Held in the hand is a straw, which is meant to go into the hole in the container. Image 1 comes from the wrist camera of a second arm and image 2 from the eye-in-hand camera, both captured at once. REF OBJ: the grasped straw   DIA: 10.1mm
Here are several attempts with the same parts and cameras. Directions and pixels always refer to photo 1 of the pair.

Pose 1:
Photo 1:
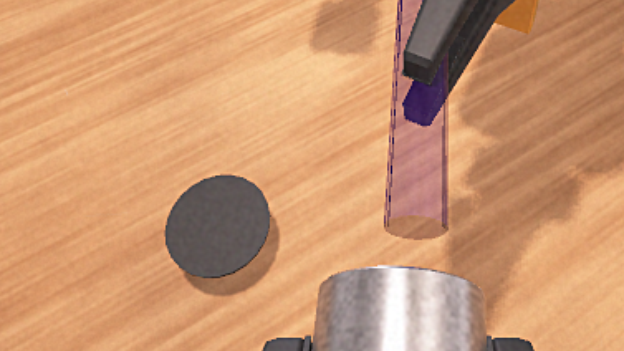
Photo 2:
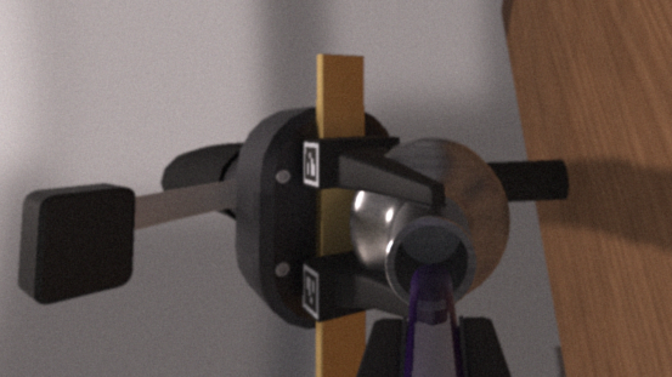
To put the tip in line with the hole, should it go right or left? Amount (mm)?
1.7 mm left
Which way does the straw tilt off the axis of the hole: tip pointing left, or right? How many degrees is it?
0°
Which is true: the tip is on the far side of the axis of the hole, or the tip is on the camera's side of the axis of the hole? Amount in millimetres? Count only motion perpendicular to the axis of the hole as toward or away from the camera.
0.2 mm to the camera's side

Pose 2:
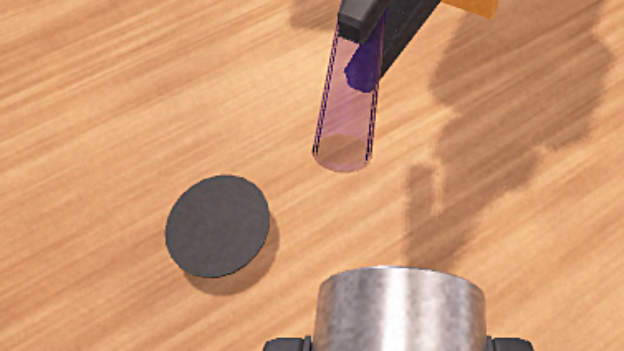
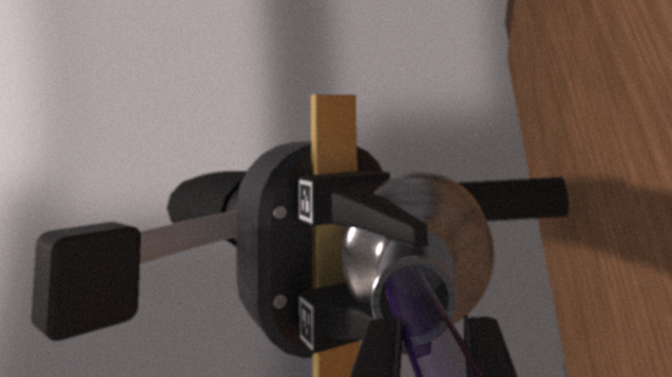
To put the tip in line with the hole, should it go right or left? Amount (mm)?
11.2 mm right
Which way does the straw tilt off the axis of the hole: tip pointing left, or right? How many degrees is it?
1° left
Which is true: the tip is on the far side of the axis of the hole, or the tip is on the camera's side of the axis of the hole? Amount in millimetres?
0.1 mm to the camera's side

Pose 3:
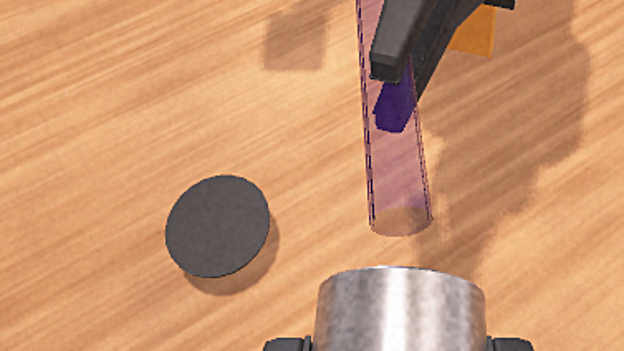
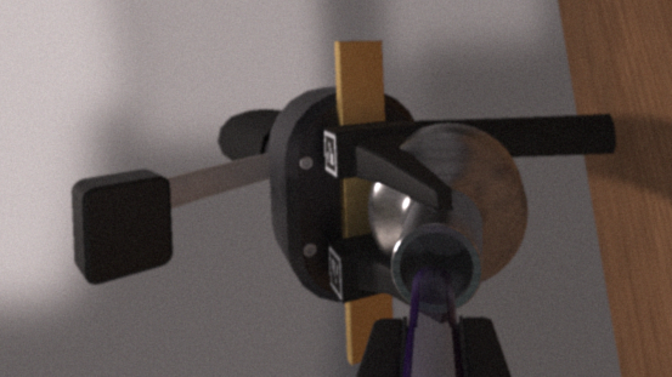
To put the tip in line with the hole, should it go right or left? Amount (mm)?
0.6 mm right
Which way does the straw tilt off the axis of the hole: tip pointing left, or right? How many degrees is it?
8° right
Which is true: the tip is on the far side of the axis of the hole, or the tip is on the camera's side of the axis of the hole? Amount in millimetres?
0.0 mm

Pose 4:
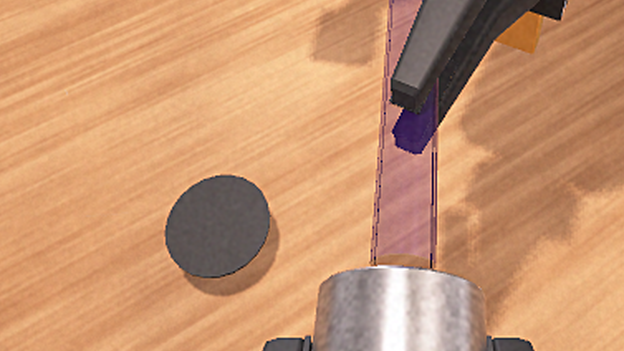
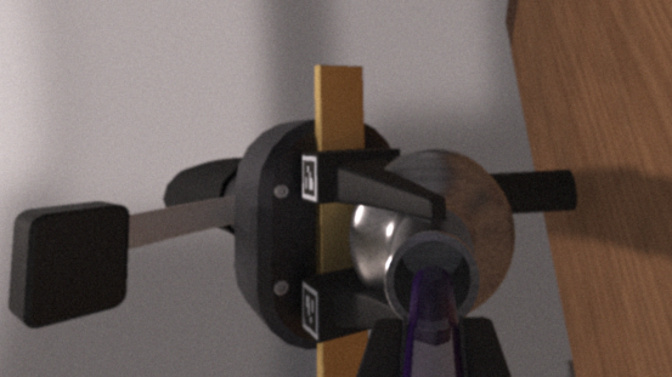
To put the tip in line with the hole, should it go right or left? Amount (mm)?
0.0 mm
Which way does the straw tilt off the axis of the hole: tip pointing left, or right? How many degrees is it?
0°
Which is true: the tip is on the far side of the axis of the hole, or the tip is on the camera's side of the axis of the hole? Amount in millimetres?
0.0 mm
